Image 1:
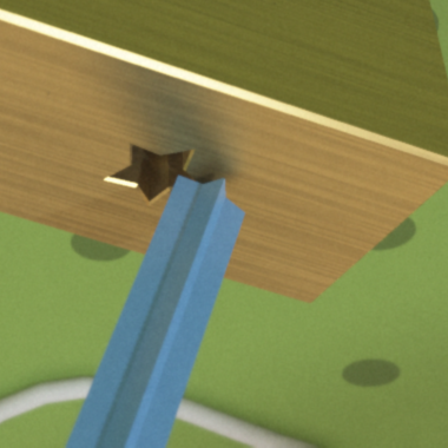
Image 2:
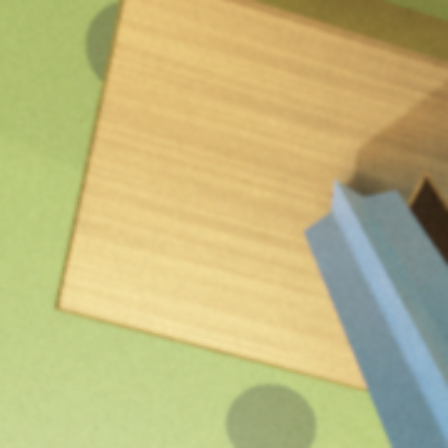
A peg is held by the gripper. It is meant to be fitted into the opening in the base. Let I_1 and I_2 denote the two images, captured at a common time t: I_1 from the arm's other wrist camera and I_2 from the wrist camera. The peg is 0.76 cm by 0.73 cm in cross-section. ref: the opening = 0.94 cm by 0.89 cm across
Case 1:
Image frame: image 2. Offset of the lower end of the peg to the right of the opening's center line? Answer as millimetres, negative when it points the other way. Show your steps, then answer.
Leading end at (355, 222), opening at (428, 238)
Gap along the axis ≈ 1.1 mm
Pushed straight in, it lands at (357, 219)
Its miss has a component of 70.3 px to the left
Scale that way ≈ 12.94 px/mm
Offset = 70.3 / 12.94 = 5.4 mm
Final answer: -5.4
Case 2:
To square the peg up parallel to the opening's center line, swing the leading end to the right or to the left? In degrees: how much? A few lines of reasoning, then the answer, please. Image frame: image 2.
Leading end at (355, 222)
20 mm back along its center line: (410, 325)
If it were straight, that would be at (307, 296)
The difference has a component of 97.5 px to the right
At about 16.45 px/mm, that's 97.5 / 16.45 = 5.9 mm
Its tail end leans asin(5.9 / 20) = 17° that way, so its leading end points to the left
Final answer: 17° right
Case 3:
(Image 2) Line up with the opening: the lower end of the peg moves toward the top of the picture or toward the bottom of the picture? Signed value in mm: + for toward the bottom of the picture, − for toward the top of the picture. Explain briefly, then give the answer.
Leading end at (355, 222), opening at (428, 238)
Gap along the axis ≈ 1.1 mm
Pushed straight in, it lands at (357, 219)
Its miss has a component of 21.2 px toward the top of the picture
Scale that way ≈ 12.43 px/mm
Offset = 21.2 / 12.43 = 1.7 mm
Final answer: +1.7
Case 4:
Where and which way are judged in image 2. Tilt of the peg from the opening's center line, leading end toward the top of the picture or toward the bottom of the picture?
Up
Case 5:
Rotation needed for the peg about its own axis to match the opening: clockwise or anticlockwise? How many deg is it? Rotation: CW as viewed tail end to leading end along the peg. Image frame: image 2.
20° clockwise
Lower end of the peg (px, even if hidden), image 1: (207, 197)
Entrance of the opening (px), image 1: (156, 174)
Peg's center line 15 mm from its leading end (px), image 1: (167, 302)
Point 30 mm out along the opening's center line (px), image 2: (382, 371)
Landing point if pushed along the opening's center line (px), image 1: (207, 189)
